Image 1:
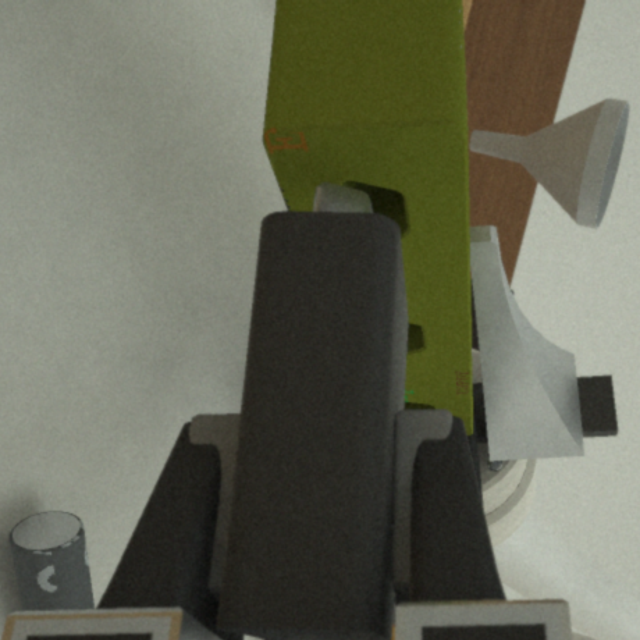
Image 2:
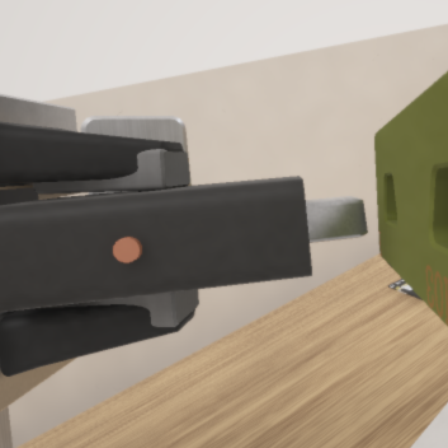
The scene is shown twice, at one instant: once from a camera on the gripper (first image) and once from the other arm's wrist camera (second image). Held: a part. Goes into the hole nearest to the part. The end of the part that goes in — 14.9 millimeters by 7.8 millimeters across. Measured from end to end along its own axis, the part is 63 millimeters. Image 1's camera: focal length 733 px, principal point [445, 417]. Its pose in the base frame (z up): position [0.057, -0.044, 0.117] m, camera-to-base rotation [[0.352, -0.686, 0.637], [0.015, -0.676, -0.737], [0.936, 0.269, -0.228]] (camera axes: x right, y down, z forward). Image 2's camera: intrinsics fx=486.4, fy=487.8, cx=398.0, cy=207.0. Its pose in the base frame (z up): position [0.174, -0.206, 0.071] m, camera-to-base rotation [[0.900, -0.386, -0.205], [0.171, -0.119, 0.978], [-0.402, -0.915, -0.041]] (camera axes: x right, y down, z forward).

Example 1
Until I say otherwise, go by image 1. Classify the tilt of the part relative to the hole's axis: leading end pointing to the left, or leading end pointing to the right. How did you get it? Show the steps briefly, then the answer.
Leading end at [348, 209]
50 mm back along its center line: [323, 534]
If it were straight, that would be at [335, 530]
The difference has a component of 13.0 px to the left
At about 7.88 px/mm, that's 13.0 / 7.88 = 1.6 mm
Its rear end leans asin(1.6 / 50) = 2° that way, so its leading end points to the right
Answer: right
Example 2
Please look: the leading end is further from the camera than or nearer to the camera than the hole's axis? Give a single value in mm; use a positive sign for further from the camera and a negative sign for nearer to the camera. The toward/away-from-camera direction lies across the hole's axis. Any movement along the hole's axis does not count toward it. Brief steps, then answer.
Image 1: leading end at [348, 209], hole at [376, 216]
Image 2: leading end at [361, 214], hole at [389, 199]
Let g be the gap along the axis, d the offset away from image 1's camera, and s the offset to the right in image 1
s ≈ -4.5 mm
In image 1 it looks -0.9 mm out along the axis: 0.79 g + 0.61 d + 0.01 s = -0.9
In image 2 it looks 6.1 mm out along the axis: 0.99 g - 0.15 d - 0.03 s = 6.1
Solving: g = 4.9 mm, d = -7.7 mm
Answer: -7.7
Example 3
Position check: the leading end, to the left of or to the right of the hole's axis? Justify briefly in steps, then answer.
Leading end at [348, 209], hole at [376, 216]
Gap along the axis ≈ 4.9 mm
Pushed straight in, it lands at [349, 183]
Its miss has a component of 28.3 px to the left
Scale that way ≈ 6.28 px/mm
Offset = 28.3 / 6.28 = 4.5 mm
Answer: left
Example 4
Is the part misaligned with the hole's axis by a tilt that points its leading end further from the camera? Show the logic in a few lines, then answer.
If it were straight, the part would be seen about 52° from end-on
It's seen about 55° from end-on
Its rear end leans 55 - 52 = 3° further from the camera, so its leading end points nearer to the camera
Answer: no
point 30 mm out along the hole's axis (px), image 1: [373, 380]
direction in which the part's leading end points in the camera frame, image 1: [0.02, -0.94, 0.34]
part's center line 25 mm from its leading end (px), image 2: [241, 226]
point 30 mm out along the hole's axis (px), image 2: [233, 207]
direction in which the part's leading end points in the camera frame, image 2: [0.97, -0.10, 0.22]
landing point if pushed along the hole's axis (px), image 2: [384, 213]
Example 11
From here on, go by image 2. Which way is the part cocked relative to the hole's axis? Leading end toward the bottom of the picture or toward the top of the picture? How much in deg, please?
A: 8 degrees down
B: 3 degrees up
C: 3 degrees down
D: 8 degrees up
B
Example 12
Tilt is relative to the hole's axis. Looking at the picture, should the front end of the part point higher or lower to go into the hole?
lower
